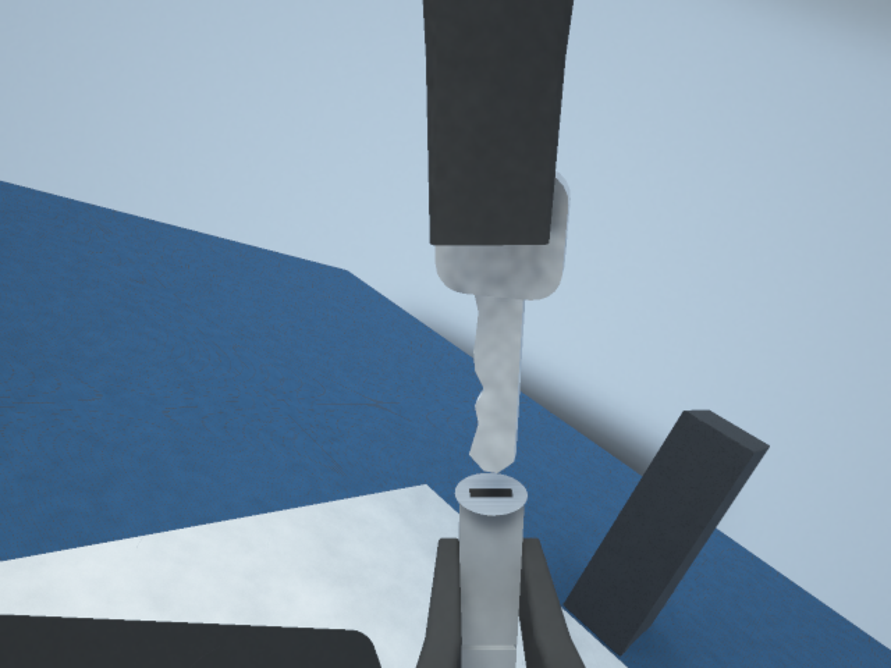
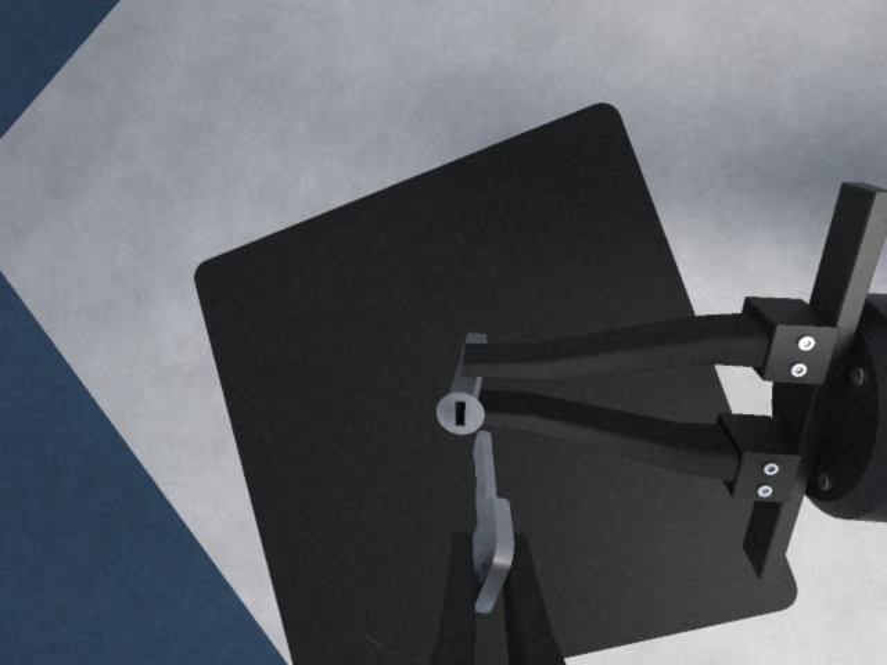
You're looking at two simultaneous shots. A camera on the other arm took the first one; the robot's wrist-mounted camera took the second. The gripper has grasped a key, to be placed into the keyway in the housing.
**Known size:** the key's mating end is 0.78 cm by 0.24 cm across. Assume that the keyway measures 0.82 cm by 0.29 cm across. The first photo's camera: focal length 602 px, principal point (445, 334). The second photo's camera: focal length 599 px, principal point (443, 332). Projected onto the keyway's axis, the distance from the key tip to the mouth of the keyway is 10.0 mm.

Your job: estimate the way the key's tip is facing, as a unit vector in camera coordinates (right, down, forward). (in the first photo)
[0.01, 0.89, 0.46]
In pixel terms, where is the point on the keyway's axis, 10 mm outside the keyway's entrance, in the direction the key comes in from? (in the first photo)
(492, 447)
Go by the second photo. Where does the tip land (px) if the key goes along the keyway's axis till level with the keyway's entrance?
(484, 417)
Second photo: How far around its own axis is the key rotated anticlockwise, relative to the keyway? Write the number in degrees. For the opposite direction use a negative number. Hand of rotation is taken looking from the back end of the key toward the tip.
-15
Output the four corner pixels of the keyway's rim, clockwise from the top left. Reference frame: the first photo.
(469, 488), (511, 488), (513, 497), (469, 497)
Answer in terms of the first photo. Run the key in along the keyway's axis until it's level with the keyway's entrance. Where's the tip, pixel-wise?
(490, 516)
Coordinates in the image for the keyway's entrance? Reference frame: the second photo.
(460, 413)
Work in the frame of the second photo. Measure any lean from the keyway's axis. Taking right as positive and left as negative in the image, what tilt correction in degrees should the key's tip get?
8°
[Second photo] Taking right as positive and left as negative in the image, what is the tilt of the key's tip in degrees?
-8°
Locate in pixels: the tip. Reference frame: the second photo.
(481, 437)
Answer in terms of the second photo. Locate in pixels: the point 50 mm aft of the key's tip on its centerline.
(491, 582)
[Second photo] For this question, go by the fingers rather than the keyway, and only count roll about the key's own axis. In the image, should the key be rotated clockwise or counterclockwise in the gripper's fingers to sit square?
counterclockwise
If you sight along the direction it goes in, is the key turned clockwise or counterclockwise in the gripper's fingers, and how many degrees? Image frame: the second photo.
Clockwise, 15 degrees
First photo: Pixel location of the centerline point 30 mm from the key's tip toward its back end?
(497, 311)
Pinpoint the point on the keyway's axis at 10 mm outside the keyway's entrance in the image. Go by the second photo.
(455, 432)
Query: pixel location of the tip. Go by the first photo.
(491, 467)
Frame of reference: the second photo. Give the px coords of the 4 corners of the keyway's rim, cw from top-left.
(455, 400), (465, 401), (464, 426), (454, 425)
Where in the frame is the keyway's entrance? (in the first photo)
(491, 493)
